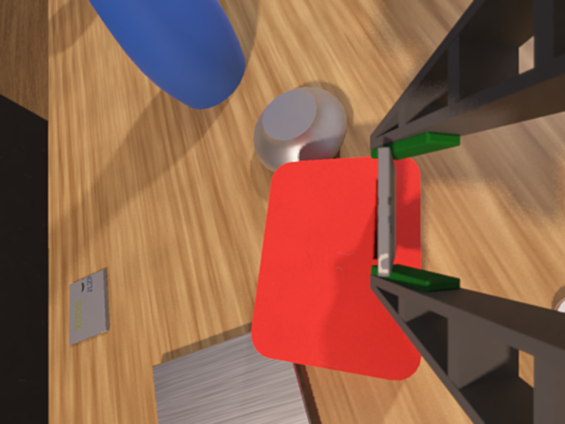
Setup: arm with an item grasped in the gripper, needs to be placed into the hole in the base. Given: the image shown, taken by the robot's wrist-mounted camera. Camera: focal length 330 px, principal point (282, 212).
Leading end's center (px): (391, 211)
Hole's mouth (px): (379, 216)
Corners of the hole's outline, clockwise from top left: (376, 177), (385, 177), (383, 258), (373, 257)
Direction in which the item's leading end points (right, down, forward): [0.36, 0.00, 0.93]
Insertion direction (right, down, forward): [0.36, 0.31, 0.88]
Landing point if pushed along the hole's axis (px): (392, 216)
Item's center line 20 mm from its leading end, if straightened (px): (386, 184)
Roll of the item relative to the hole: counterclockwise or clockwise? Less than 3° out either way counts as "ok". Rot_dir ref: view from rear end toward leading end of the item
ok
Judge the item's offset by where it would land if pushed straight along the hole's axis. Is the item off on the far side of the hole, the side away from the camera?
No
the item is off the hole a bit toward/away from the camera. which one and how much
toward, 0.9 mm
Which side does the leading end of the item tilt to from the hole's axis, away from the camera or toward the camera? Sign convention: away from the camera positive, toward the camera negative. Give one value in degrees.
18
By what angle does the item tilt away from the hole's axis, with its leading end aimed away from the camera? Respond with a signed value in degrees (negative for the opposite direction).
18
